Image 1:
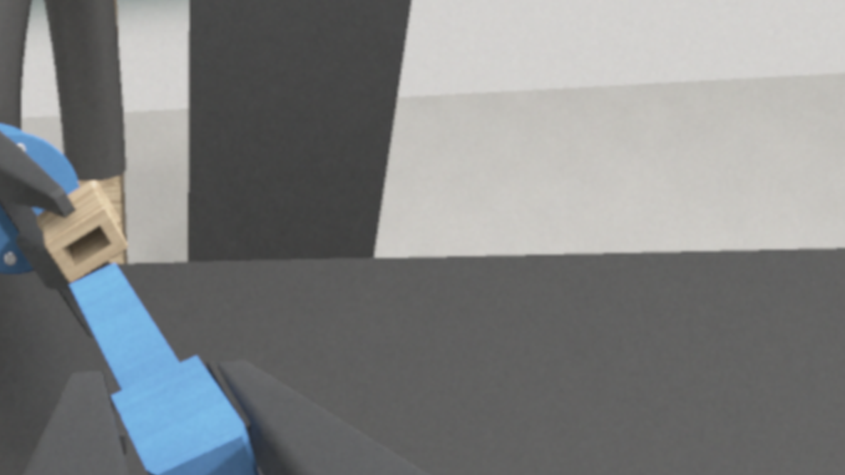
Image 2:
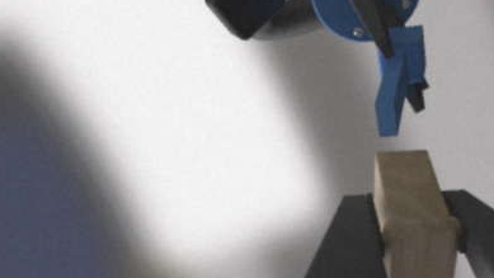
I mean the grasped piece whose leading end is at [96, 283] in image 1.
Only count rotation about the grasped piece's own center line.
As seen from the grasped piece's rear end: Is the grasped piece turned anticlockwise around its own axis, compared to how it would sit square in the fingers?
yes

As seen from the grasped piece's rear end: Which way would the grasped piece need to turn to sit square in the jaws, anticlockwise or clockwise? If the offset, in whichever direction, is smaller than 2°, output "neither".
clockwise

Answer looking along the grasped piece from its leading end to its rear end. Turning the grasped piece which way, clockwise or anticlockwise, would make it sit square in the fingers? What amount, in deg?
anticlockwise, 19°
